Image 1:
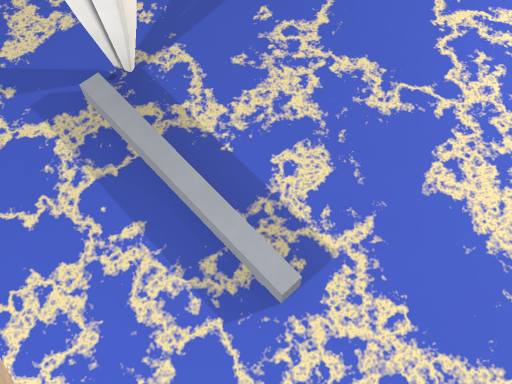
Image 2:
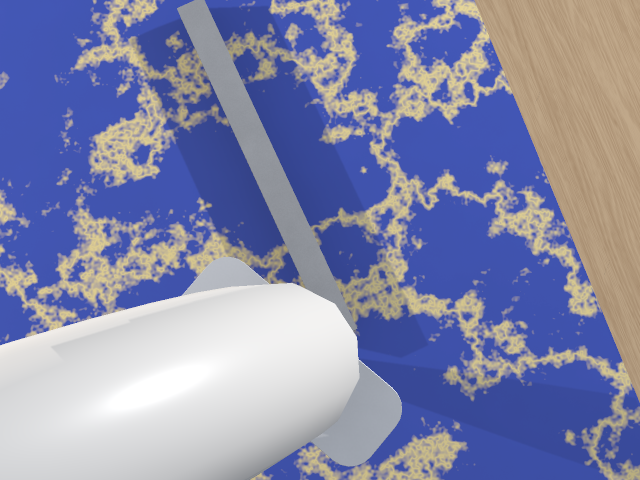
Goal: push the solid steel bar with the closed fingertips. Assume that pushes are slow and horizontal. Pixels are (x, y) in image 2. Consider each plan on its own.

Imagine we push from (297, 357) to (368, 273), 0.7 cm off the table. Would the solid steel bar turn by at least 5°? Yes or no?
Yes

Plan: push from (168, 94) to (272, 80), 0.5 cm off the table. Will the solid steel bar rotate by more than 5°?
Yes

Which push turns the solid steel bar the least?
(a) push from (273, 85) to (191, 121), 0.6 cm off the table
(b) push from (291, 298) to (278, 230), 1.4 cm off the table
(b)

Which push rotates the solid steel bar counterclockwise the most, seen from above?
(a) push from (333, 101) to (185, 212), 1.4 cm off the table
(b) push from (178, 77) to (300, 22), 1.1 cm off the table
(a)
